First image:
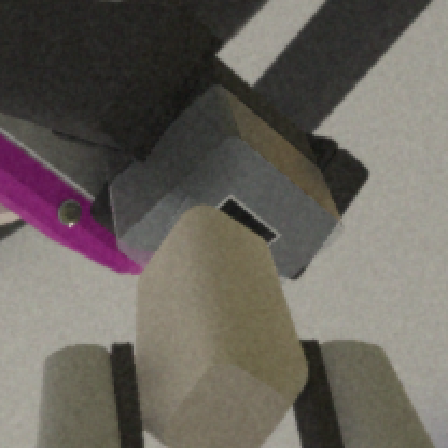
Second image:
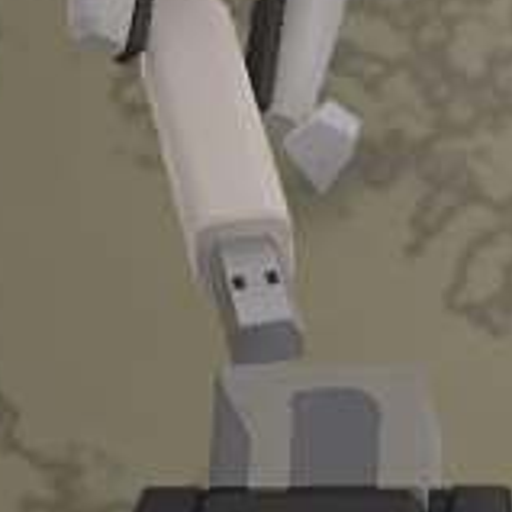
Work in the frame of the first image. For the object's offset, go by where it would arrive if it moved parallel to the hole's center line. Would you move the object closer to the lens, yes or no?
No
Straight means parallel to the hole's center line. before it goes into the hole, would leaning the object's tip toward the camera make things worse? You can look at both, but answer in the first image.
no
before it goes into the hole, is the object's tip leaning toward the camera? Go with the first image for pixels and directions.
no
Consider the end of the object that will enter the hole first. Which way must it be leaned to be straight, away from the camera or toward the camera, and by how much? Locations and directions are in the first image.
Toward the camera, 19.2°
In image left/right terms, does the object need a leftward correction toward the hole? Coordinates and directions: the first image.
No
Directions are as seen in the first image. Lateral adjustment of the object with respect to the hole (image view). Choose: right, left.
Right
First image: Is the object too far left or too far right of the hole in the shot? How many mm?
Left, 4 mm
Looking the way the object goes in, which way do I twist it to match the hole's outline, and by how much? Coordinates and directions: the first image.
Clockwise, 9.5°
